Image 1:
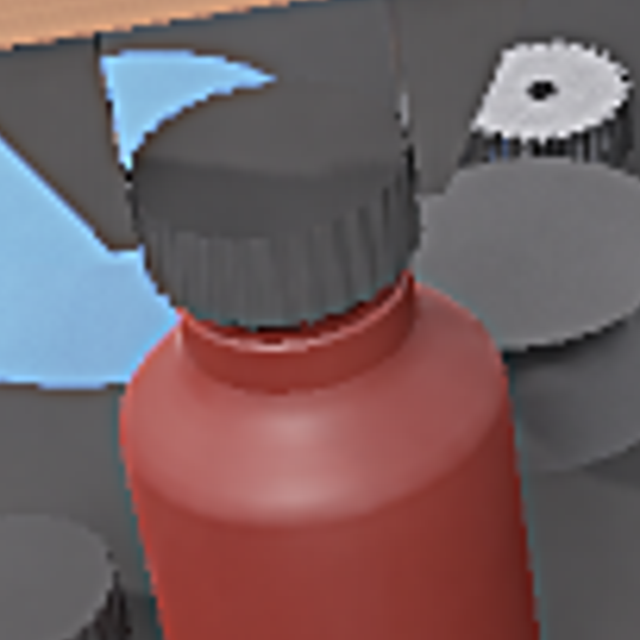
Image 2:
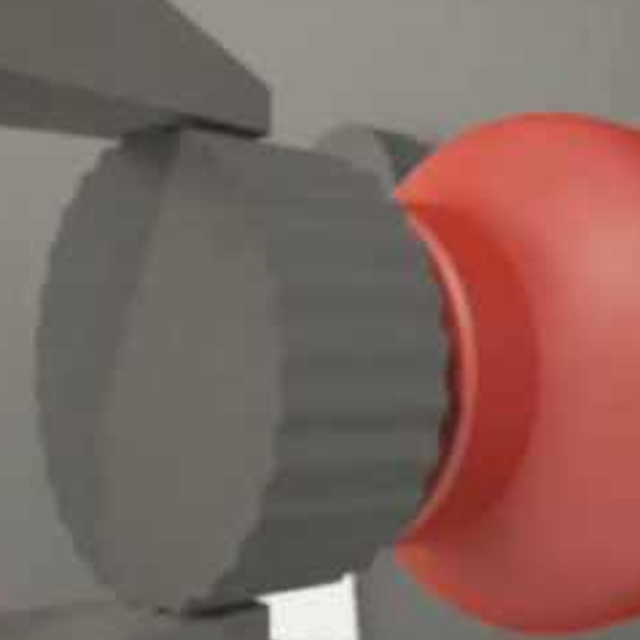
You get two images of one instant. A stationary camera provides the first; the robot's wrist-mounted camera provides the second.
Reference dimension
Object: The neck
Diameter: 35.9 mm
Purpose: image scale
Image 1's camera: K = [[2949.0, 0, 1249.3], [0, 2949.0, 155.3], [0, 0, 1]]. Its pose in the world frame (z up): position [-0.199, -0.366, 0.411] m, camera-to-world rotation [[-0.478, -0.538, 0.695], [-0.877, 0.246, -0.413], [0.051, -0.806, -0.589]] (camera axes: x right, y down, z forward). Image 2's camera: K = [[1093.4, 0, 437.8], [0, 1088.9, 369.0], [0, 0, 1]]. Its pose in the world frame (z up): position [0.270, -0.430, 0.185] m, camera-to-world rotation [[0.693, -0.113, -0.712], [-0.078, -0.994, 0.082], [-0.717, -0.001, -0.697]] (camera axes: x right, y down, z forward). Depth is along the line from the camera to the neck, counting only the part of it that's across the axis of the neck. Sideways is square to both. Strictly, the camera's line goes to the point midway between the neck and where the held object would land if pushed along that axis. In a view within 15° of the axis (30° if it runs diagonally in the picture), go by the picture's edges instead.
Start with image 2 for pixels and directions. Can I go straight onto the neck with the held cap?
Yes. It's lined up and straight, so slide it straight on.
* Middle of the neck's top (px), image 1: (292, 273)
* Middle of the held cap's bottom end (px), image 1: (284, 243)
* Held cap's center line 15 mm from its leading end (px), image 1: (270, 165)
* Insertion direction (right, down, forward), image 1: [-0.05, 0.81, 0.59]
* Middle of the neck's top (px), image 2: (341, 373)
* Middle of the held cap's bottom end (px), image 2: (296, 369)
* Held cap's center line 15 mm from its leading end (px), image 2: (156, 369)
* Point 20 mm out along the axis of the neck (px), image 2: (162, 373)
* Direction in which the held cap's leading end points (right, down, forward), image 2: [0.72, 0.00, 0.70]
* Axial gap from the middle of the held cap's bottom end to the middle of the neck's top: 5.8 mm
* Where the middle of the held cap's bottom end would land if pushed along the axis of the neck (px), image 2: (344, 369)
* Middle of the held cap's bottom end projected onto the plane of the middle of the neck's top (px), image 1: (289, 272)
